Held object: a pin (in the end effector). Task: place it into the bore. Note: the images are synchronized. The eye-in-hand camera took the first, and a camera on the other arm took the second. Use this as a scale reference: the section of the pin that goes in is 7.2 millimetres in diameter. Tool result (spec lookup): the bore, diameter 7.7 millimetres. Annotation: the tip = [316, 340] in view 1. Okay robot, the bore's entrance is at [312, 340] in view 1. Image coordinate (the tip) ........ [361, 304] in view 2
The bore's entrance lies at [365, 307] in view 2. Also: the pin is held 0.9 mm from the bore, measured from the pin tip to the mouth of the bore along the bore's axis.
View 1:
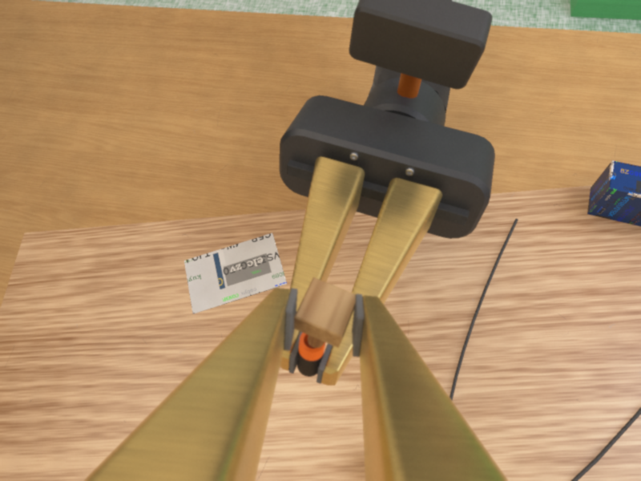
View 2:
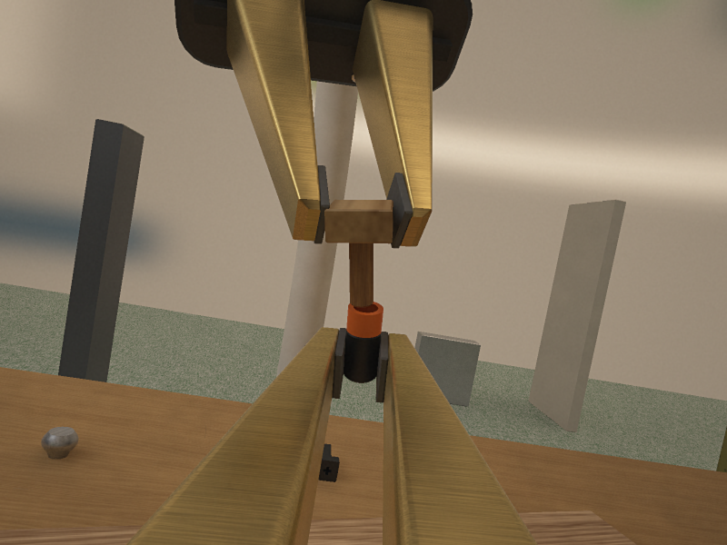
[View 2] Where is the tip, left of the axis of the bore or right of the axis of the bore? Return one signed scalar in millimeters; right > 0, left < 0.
-1.4
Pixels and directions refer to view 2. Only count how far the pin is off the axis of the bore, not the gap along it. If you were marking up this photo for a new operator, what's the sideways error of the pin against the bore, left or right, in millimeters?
Left, 1.4 mm
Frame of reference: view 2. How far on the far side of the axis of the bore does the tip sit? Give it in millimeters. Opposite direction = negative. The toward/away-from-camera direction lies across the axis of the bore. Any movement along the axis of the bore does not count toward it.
+0.1
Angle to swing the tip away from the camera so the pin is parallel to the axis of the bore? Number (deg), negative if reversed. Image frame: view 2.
+4
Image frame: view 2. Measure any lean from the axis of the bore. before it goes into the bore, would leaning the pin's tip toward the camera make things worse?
yes
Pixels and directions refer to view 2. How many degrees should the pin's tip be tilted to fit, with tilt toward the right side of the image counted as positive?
-5°
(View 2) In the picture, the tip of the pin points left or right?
right
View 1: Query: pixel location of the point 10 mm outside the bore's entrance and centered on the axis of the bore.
[314, 328]
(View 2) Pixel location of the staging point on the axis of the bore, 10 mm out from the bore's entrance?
[368, 277]
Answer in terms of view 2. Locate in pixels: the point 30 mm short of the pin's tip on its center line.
[360, 206]
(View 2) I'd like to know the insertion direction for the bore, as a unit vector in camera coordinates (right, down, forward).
[-0.08, 0.93, 0.35]
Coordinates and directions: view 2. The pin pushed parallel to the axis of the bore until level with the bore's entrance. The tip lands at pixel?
[361, 306]
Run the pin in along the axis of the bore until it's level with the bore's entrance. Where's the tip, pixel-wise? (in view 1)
[315, 341]
